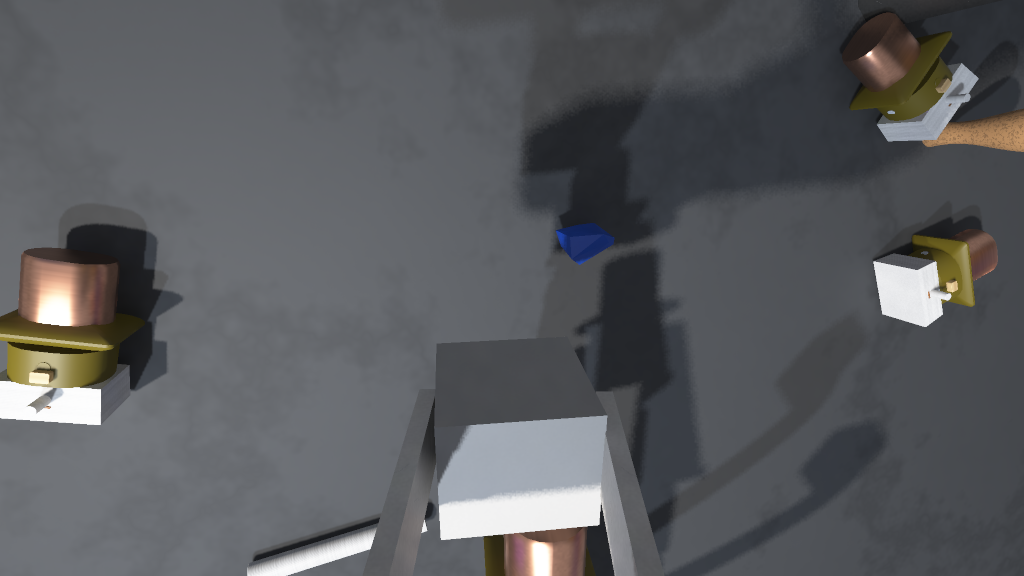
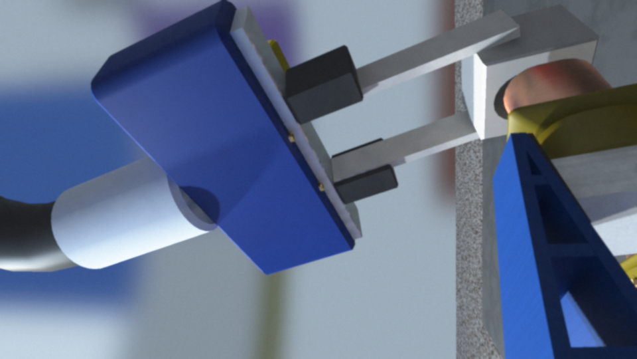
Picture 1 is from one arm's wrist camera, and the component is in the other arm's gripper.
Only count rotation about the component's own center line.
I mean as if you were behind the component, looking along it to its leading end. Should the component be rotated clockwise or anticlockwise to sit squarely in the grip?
clockwise
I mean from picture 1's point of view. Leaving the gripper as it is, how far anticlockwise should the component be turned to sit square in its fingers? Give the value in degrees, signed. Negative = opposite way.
14.9
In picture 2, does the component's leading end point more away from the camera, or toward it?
away
